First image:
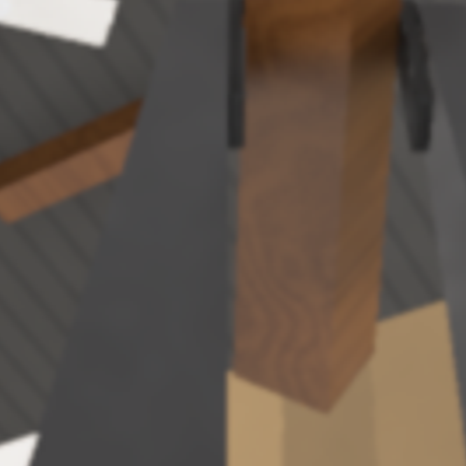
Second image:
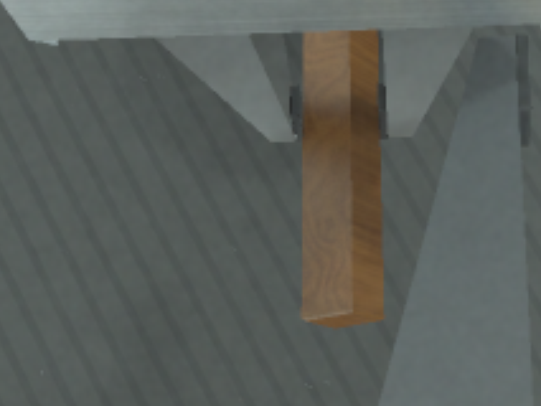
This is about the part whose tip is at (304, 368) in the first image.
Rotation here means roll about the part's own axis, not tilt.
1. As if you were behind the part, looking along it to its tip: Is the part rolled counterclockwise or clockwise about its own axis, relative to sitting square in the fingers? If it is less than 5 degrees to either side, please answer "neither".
Clockwise
